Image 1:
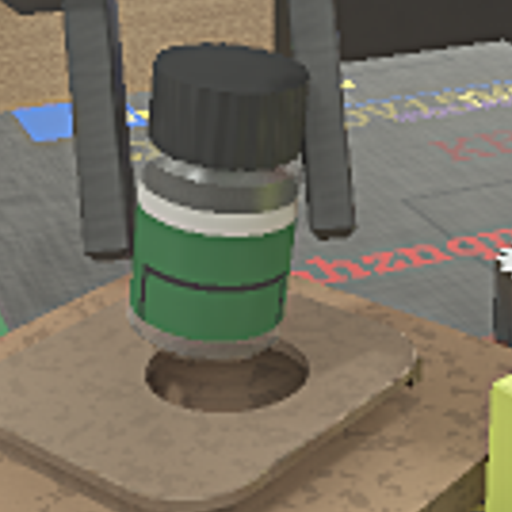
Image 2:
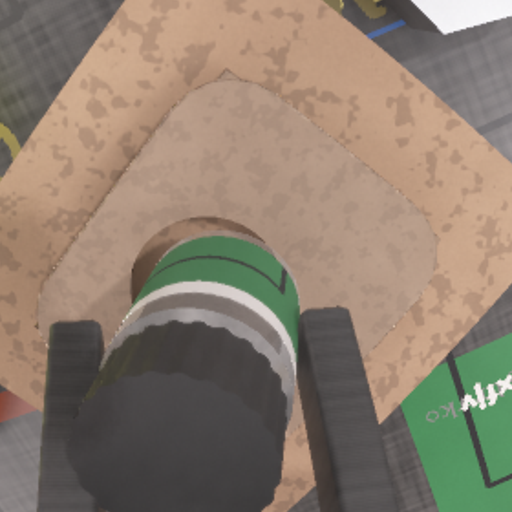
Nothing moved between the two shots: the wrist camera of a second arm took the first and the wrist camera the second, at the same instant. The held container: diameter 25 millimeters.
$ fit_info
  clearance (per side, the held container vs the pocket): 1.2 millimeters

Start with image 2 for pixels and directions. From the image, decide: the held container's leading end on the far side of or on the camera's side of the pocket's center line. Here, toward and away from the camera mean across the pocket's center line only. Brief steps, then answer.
Image 2: leading end at [224, 297], pocket at [206, 289]
Image 1: leading end at [204, 330], pocket at [227, 369]
Let g be the gap along the axis, d the offset away from image 2's camera, and s the offset to the right in image 2
s ≈ 3.2 mm
In image 2 it looks 1.2 mm out along the axis: 0.4 g + 0.92 d - 0.03 s = 1.2
In image 1 it looks 6.4 mm out along the axis: 0.87 g + 0.49 d + 0.05 s = 6.4
Solving: g = 8.4 mm, d = -2.3 mm
Final answer: camera's side
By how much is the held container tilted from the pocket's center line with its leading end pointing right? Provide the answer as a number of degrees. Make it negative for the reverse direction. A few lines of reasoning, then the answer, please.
Leading end at [224, 297]
30 mm back along its center line: [195, 392]
If it were straight, that would be at [225, 394]
The difference has a component of 30.2 px left
At about 7.89 px/mm, that's 30.2 / 7.89 = 3.8 mm
Its tail end leans asin(3.8 / 30) = 7° that way, so its leading end points right
Final answer: 7
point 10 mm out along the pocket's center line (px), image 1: [225, 316]
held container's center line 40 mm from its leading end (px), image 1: [229, 98]
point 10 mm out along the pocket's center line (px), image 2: [204, 313]
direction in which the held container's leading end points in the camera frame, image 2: [0.18, -0.29, 0.94]
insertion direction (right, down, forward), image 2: [0.05, -0.29, 0.96]
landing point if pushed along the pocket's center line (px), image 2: [224, 277]
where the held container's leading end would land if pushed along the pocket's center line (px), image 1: [206, 376]
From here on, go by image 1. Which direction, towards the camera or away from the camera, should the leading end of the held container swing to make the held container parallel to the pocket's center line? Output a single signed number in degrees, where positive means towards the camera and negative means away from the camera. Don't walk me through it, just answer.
1
